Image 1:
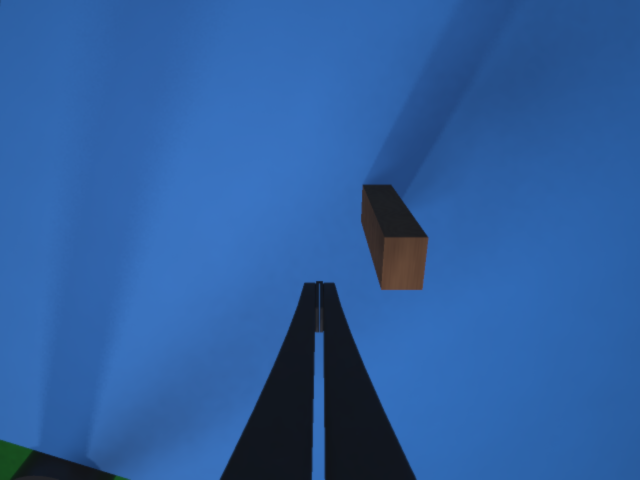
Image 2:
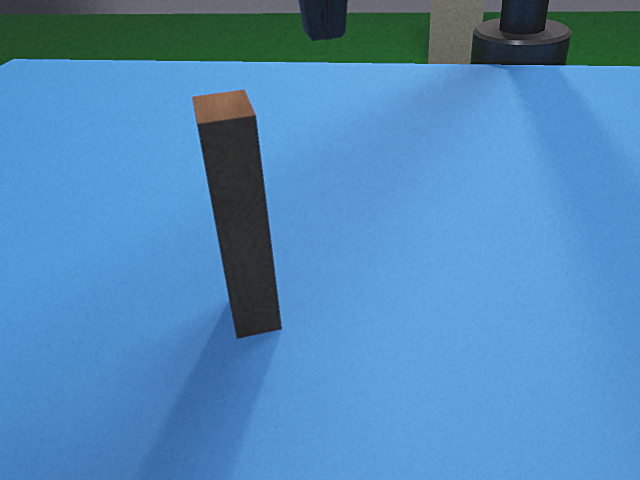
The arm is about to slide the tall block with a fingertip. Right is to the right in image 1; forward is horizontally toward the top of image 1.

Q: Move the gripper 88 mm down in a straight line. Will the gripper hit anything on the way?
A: No
